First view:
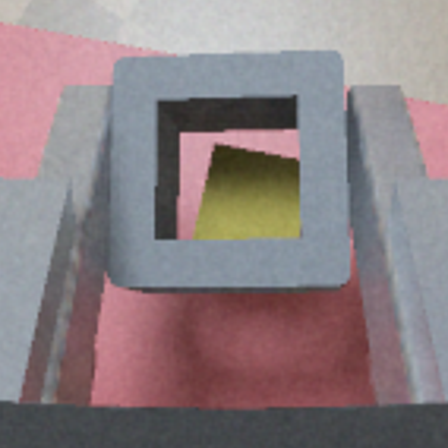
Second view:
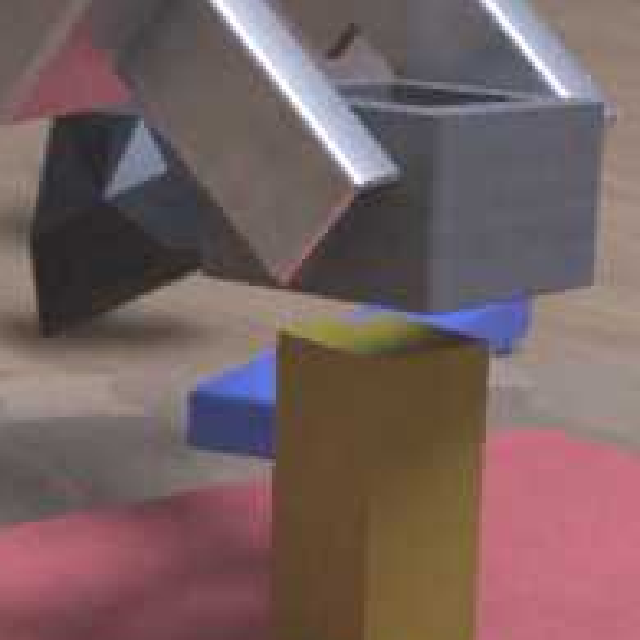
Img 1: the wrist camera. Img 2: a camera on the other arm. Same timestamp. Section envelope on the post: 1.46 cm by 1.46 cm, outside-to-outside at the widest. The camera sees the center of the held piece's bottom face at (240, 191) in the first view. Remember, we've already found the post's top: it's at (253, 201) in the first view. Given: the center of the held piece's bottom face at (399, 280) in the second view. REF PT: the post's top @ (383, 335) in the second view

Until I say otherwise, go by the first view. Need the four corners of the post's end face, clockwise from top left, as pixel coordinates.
(214, 142), (313, 161), (293, 261), (192, 240)
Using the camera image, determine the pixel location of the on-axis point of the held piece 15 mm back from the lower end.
(229, 171)
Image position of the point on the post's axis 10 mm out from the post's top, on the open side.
(251, 188)
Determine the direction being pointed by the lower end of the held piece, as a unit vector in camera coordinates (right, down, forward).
[0.10, 0.27, 0.96]
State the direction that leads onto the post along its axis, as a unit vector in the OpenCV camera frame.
[0.05, 0.29, 0.95]
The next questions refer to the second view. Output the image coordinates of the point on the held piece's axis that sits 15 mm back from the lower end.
(406, 125)
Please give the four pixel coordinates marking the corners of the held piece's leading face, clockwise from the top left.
(194, 275), (372, 249), (598, 285), (430, 317)
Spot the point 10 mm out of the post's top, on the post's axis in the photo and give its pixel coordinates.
(387, 233)
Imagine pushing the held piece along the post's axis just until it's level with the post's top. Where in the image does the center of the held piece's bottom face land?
(397, 333)
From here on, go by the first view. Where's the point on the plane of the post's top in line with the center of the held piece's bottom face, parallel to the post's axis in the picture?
(241, 198)
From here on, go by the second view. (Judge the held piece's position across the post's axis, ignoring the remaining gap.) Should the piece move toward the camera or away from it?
toward
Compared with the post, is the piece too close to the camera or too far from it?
Too far
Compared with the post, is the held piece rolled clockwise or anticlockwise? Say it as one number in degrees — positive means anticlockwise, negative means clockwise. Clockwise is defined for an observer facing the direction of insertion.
12
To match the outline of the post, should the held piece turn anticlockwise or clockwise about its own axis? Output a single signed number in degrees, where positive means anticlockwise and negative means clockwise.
-12
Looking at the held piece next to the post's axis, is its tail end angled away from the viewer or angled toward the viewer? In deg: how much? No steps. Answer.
away, 3°
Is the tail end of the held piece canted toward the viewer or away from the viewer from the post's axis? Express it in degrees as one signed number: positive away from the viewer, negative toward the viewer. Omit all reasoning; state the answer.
3
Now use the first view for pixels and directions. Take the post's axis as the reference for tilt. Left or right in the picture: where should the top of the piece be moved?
Right
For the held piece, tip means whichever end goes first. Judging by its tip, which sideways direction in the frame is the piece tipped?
Right
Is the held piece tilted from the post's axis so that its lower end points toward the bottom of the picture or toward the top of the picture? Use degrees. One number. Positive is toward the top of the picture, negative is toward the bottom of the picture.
1
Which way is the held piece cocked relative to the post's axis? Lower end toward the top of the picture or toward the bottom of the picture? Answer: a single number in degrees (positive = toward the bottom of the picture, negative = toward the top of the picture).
-1
